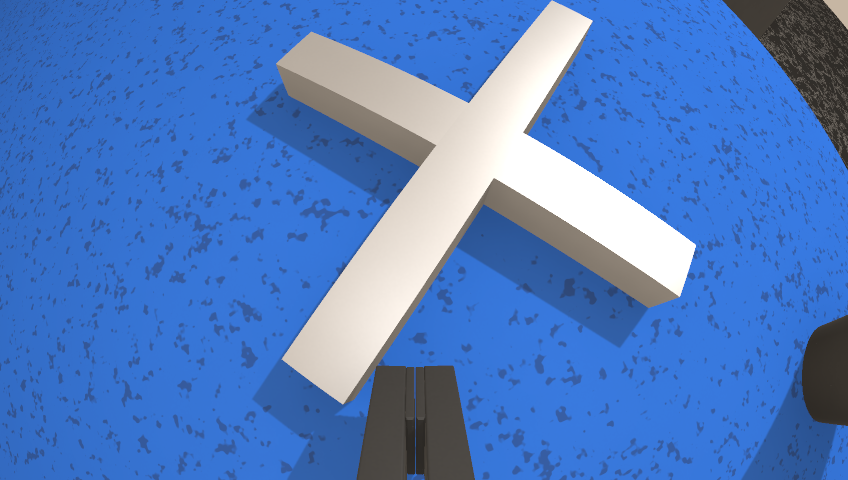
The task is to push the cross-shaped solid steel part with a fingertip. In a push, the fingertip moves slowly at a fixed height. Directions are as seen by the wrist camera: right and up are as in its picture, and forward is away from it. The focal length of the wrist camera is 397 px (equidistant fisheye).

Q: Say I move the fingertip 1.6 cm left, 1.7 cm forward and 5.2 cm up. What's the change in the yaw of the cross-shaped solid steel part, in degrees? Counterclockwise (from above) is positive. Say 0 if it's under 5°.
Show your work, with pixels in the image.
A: The push goes from (415, 398) to (361, 196).
In the image, it goes mostly up.
The center of mass is at (476, 154). Projected to the push's height, it's at (478, 146).
The push's line passes left of the center of mass.
Pushing up, left of the center of mass, turns it clockwise.
Answer: -27

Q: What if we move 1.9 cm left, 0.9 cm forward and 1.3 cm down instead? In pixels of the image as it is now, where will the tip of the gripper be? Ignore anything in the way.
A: (349, 426)
